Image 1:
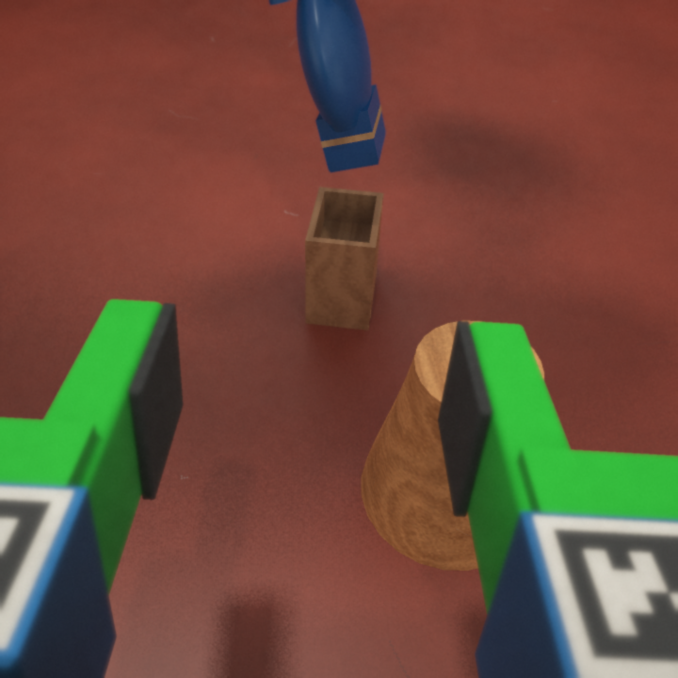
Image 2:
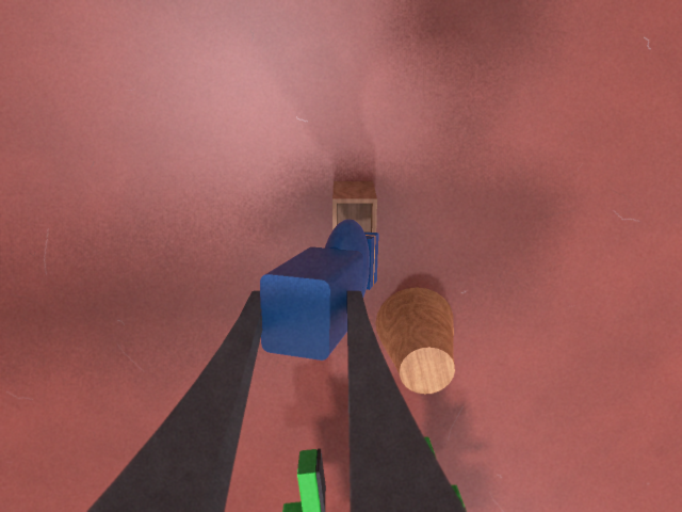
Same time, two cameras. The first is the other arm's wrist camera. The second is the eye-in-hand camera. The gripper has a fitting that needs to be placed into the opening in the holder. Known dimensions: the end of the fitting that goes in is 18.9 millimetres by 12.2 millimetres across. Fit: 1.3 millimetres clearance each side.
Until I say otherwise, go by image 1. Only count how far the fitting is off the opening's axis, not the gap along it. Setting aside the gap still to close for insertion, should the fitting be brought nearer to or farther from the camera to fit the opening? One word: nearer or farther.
farther
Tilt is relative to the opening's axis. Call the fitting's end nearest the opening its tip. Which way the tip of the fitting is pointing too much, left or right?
It points too much to the right.
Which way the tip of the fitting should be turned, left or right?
It should be turned to the left.
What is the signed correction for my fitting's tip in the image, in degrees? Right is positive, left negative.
-15.6°
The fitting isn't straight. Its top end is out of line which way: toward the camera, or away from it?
away
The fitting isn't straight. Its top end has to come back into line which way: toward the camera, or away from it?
toward
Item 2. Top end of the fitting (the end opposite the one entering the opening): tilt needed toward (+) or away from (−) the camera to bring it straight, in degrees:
10.0°
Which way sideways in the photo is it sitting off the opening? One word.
right
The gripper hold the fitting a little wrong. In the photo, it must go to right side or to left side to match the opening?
Left side
